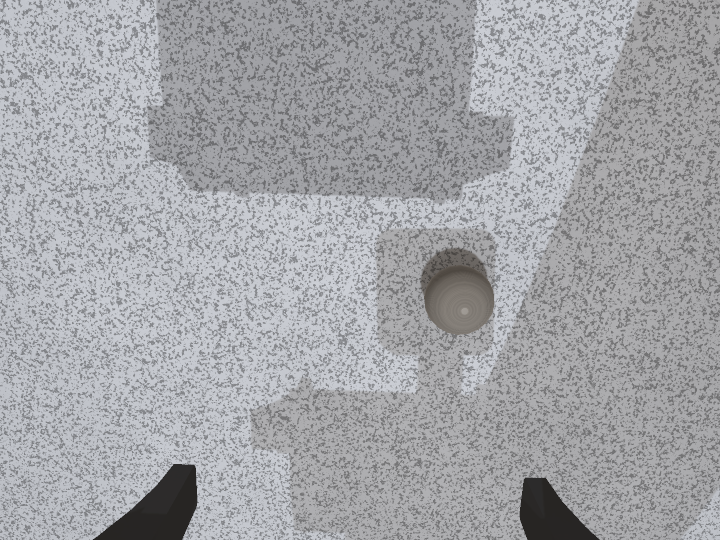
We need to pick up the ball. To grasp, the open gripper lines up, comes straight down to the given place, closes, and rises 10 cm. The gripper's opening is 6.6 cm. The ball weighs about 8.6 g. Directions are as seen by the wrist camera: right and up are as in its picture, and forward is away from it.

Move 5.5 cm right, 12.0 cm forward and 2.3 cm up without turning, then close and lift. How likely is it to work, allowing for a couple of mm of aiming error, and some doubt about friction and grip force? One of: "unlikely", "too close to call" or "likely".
unlikely

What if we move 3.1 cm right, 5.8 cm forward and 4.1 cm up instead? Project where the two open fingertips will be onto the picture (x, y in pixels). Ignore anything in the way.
(352, 279) and (563, 286)

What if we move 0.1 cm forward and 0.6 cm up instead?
(198, 452) and (519, 464)

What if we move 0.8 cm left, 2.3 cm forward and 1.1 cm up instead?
(193, 403) and (461, 413)

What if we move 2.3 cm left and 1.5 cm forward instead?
(116, 457) and (400, 468)

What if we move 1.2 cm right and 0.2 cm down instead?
(255, 492) and (581, 504)

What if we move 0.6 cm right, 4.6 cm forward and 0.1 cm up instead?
(266, 415) and (495, 424)
